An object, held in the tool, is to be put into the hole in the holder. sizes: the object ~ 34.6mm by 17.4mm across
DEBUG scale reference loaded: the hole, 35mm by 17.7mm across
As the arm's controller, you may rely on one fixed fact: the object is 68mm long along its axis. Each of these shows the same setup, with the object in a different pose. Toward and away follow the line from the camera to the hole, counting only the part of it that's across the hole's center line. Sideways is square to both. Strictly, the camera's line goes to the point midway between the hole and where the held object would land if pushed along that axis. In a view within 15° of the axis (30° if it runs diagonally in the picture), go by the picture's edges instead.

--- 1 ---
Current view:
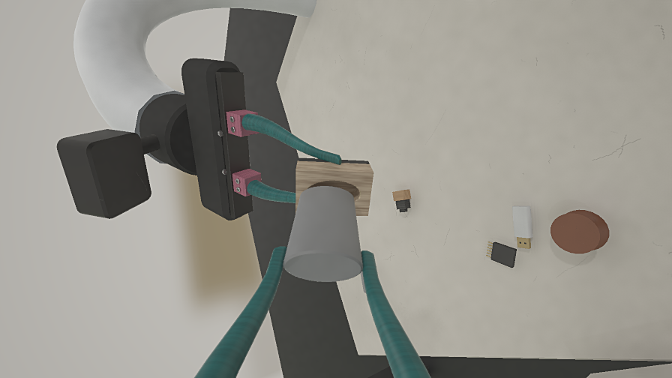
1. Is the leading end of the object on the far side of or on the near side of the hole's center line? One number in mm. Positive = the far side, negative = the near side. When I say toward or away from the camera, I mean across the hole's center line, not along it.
1
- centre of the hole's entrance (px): (333, 193)
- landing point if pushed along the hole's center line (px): (327, 195)
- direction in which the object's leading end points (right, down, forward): [-0.01, -0.44, 0.90]

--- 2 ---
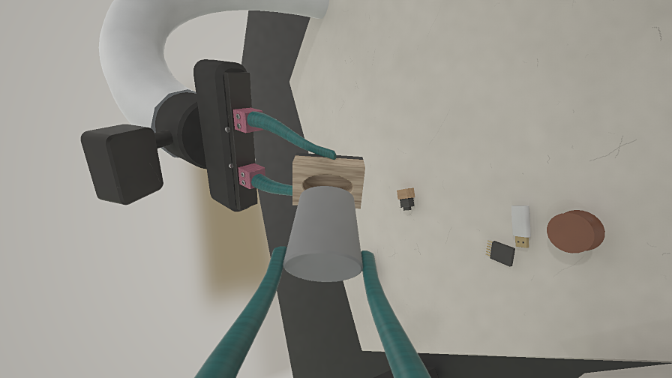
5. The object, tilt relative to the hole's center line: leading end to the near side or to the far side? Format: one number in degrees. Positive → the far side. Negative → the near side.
0
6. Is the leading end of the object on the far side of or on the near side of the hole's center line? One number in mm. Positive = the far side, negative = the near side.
0
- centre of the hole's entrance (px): (327, 186)
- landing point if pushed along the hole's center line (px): (327, 186)
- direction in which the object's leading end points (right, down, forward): [-0.01, -0.44, 0.90]

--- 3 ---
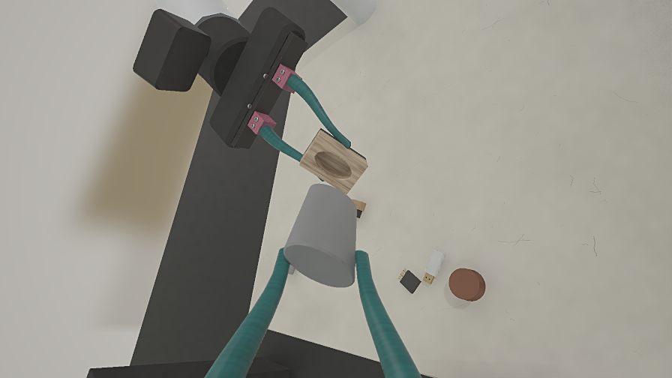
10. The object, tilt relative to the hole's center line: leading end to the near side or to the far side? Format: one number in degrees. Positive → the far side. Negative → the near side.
2
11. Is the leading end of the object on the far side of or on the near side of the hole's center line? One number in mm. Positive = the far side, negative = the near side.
0
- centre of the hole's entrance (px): (333, 165)
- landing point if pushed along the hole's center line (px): (333, 166)
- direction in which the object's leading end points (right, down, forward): [0.07, -0.41, 0.91]

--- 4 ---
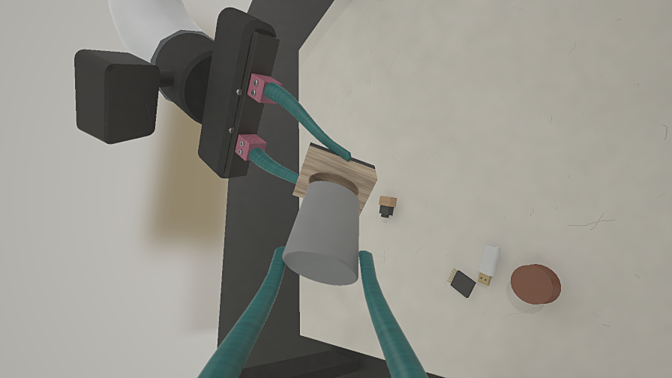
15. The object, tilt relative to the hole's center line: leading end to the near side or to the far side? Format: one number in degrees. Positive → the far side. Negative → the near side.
1
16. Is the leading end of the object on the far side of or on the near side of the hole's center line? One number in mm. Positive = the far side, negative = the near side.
0
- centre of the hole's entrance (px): (334, 187)
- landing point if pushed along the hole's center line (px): (334, 187)
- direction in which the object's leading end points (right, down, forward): [0.07, -0.47, 0.88]

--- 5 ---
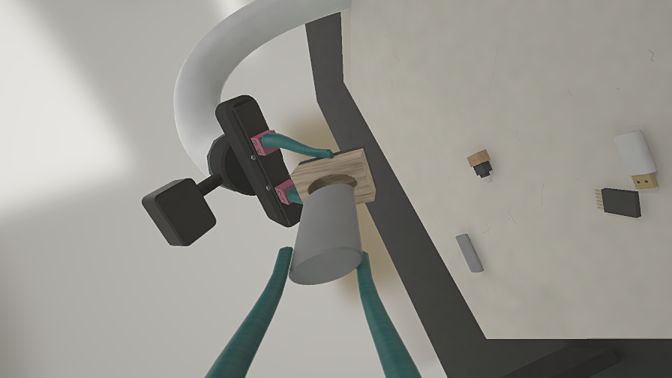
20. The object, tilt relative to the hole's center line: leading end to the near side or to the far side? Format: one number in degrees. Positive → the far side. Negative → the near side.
8
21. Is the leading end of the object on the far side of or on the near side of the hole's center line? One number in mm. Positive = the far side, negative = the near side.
3
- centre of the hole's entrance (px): (331, 187)
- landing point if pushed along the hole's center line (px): (331, 191)
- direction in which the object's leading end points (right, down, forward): [-0.01, -0.44, 0.90]

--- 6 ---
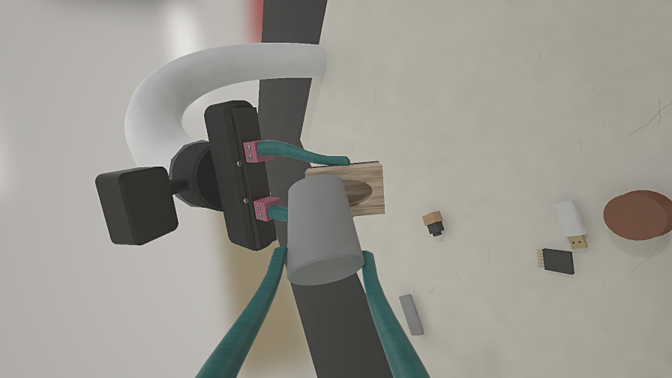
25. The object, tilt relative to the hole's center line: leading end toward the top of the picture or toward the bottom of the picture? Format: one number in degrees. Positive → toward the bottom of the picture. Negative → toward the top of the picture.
-20
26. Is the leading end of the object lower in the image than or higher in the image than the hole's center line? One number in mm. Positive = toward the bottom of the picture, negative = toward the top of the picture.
-6
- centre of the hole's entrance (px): (345, 193)
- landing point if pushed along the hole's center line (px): (316, 185)
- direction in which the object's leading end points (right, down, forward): [-0.13, -0.57, 0.81]

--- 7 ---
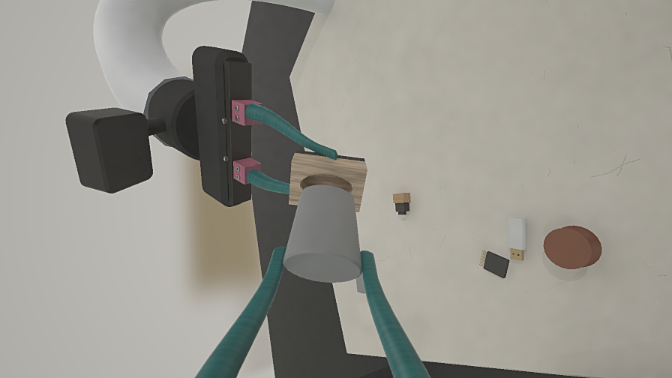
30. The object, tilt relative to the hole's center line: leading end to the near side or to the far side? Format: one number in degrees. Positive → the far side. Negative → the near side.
0
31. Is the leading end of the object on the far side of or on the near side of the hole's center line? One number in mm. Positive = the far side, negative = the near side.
2
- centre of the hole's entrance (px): (326, 187)
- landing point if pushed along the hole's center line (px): (328, 190)
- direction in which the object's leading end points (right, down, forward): [0.00, -0.45, 0.89]

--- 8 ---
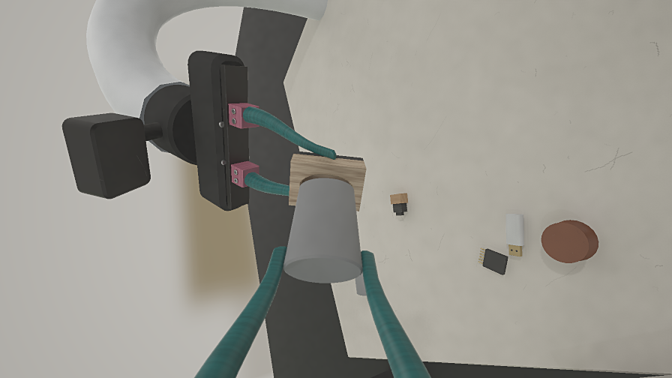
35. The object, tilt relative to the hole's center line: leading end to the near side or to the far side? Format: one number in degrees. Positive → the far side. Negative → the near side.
-7
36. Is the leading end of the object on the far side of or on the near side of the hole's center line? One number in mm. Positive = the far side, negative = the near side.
-3
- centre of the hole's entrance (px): (326, 187)
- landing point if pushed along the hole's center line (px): (326, 182)
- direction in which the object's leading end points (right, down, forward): [-0.01, -0.54, 0.84]
